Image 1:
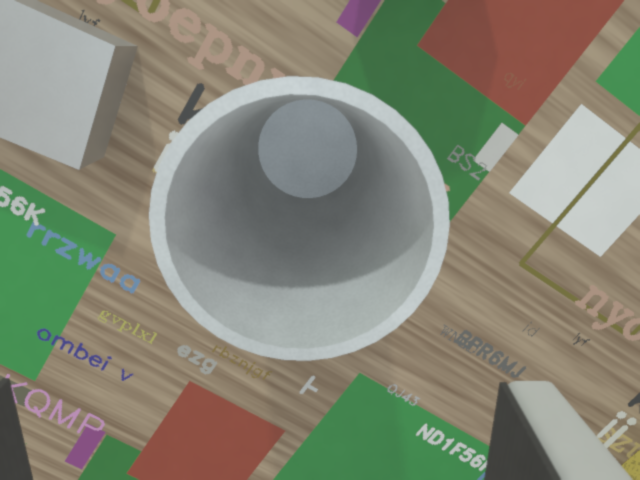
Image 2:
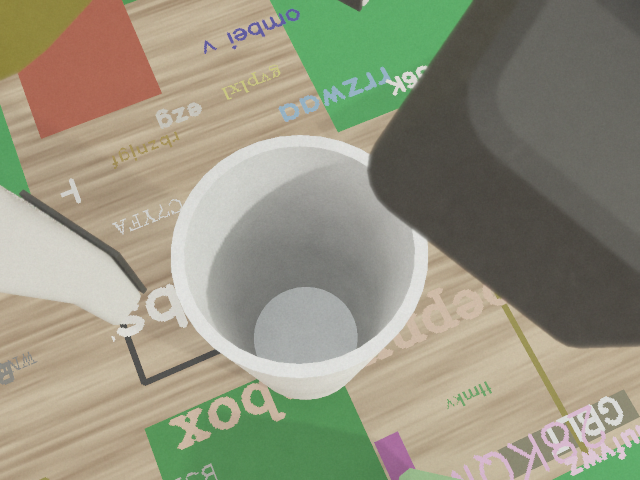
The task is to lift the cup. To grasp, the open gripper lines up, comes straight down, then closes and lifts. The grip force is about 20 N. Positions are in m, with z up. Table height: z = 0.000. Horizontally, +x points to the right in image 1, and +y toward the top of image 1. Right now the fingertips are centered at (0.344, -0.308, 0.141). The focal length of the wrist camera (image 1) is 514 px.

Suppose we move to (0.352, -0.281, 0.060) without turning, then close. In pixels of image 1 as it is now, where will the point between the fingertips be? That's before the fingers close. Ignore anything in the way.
(310, 177)

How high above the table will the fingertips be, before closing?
0.060 m

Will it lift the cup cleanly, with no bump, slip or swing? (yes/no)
yes

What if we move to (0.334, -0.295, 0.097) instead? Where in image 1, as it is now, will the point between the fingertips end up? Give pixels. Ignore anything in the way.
(236, 266)

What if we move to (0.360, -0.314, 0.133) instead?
(347, 429)

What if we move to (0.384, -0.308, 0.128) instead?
(463, 385)

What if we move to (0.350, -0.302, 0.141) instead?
(293, 404)

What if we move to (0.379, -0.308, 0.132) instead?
(443, 398)
